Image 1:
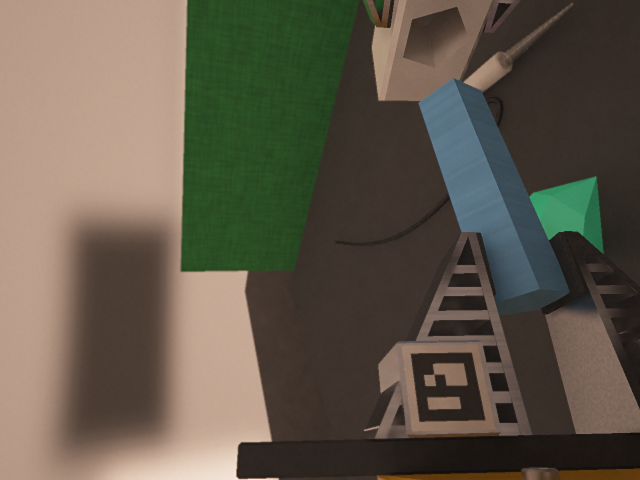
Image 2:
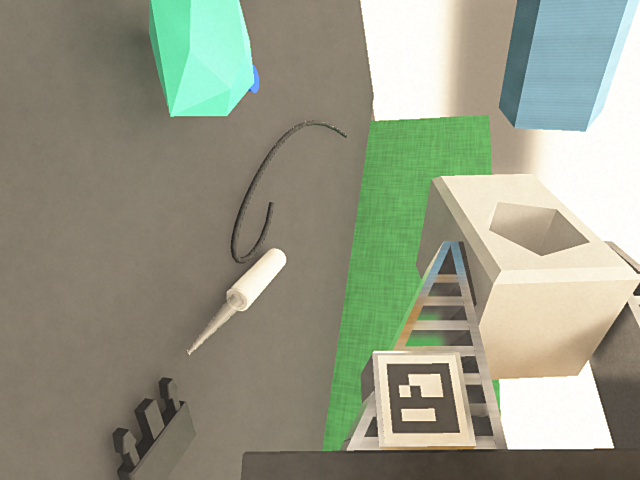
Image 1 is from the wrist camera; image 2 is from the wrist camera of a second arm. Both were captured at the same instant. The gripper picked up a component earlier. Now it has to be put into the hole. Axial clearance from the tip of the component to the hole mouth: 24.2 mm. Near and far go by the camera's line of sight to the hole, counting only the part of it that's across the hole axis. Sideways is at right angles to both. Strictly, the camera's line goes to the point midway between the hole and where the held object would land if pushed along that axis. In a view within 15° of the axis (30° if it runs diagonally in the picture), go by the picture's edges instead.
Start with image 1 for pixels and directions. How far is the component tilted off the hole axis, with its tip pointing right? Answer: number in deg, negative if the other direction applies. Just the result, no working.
-5
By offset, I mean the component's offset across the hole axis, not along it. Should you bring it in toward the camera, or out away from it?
In toward the camera
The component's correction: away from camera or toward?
Toward the camera.
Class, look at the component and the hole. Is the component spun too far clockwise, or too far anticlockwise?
anticlockwise
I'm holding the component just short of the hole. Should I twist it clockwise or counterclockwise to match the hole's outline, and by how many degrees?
Clockwise, 28 degrees.
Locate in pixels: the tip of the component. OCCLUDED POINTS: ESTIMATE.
[448, 104]
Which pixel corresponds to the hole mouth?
[435, 39]
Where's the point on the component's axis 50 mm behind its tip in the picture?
[500, 240]
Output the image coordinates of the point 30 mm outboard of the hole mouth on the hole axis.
[451, 103]
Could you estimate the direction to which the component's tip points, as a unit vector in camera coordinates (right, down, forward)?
[-0.12, -0.88, 0.47]
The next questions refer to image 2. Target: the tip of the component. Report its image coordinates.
[548, 114]
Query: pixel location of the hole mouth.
[532, 225]
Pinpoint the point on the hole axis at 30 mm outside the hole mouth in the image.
[584, 93]
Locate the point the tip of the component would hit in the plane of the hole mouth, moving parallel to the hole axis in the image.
[514, 213]
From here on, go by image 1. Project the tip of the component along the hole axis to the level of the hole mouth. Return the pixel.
[435, 54]
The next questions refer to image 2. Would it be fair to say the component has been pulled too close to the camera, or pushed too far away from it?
pushed
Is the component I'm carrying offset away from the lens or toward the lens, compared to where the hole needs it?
It's offset away from the lens.
